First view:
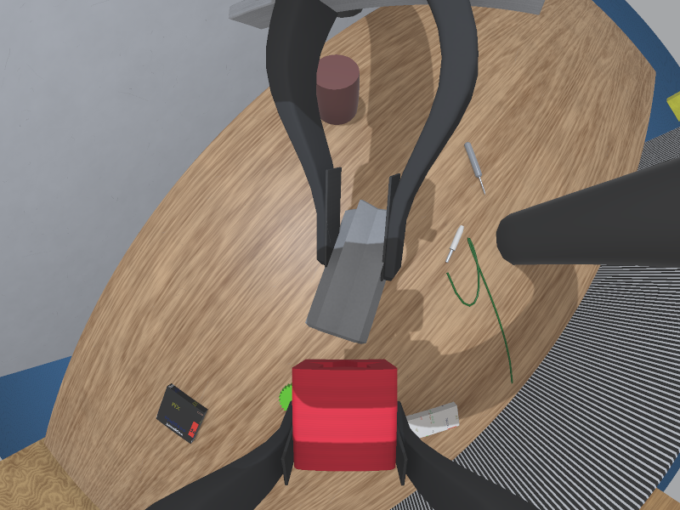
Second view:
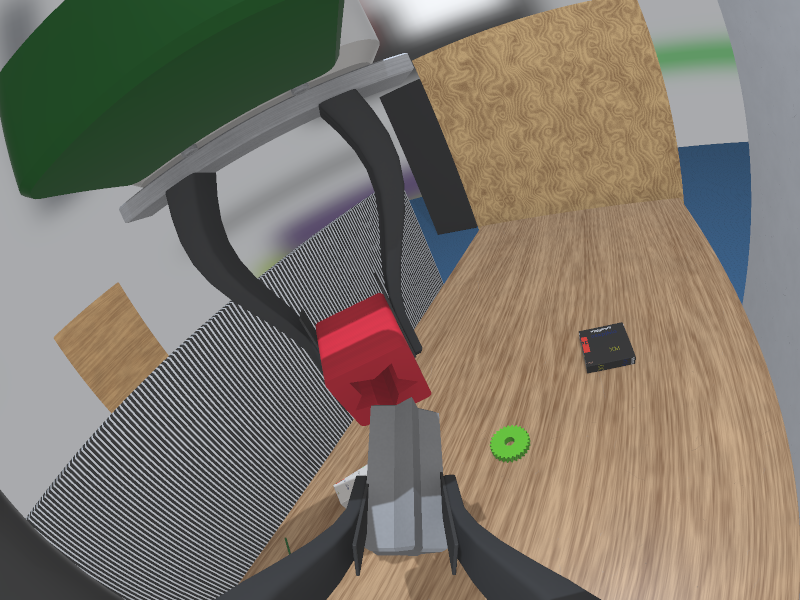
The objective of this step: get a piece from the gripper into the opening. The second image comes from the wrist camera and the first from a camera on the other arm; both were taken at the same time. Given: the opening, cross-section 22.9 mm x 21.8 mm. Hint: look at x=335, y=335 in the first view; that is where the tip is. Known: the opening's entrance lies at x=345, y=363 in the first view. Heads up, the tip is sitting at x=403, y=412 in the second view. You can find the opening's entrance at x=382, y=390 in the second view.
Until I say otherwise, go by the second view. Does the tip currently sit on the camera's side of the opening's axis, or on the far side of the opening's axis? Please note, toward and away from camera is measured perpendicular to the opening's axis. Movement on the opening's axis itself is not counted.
Far side
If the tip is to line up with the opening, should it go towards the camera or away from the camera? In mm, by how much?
Towards, 3 mm
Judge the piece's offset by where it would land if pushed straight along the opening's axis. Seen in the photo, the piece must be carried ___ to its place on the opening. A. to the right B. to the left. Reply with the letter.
B
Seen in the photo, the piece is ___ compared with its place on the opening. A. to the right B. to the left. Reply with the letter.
A
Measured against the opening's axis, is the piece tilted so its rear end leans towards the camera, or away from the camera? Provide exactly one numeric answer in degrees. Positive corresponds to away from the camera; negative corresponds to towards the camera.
+4
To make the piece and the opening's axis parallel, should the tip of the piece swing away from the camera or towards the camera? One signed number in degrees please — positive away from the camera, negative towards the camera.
+4
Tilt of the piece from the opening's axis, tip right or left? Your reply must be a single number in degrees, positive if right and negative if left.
+18
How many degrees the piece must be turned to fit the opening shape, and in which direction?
4° clockwise
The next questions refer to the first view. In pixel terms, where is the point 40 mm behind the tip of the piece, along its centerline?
x=373, y=221
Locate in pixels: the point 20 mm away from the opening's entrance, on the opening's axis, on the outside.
x=345, y=297
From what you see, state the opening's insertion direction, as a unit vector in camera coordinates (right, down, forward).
[0.00, 0.97, -0.26]
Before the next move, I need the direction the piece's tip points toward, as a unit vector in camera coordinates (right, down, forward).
[-0.31, 0.91, -0.26]
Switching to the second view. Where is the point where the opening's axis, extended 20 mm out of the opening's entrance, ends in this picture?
x=400, y=442
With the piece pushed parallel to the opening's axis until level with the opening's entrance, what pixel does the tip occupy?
x=395, y=393
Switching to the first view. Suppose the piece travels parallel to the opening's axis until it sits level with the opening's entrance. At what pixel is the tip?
x=335, y=362
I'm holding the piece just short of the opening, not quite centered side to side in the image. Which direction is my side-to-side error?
Leftward.
